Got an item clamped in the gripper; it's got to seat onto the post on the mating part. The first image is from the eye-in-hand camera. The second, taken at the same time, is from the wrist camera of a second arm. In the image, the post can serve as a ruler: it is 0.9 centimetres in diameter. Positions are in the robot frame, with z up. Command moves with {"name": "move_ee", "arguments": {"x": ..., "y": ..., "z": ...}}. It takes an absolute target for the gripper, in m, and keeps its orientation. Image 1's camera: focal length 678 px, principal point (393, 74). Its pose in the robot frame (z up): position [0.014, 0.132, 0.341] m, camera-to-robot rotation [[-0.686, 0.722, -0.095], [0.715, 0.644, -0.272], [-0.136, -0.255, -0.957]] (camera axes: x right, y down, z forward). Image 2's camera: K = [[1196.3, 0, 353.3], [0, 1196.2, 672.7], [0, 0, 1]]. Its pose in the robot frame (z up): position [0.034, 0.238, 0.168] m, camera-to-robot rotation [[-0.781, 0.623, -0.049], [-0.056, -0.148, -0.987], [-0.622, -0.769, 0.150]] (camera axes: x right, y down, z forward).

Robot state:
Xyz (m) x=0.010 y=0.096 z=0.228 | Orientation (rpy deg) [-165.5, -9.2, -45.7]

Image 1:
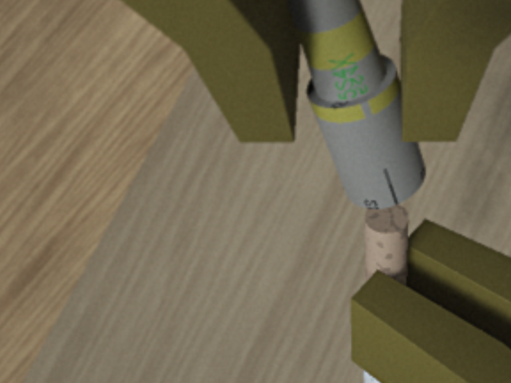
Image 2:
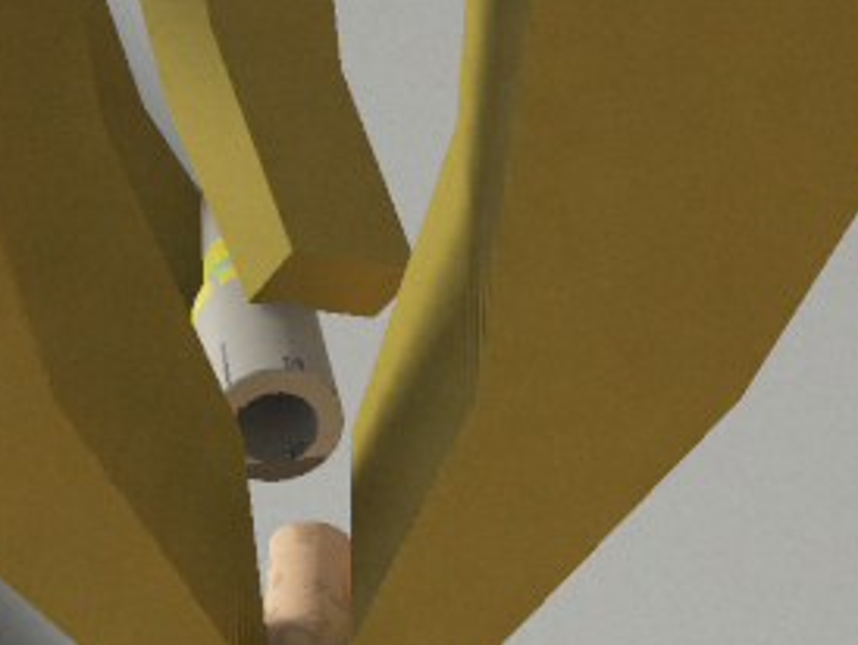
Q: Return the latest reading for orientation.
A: [-165.5, -9.2, -45.7]
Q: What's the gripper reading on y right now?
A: 0.096 m
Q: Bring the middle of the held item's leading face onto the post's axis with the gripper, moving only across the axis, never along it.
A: {"name": "move_ee", "arguments": {"x": 0.008, "y": 0.093, "z": 0.225}}
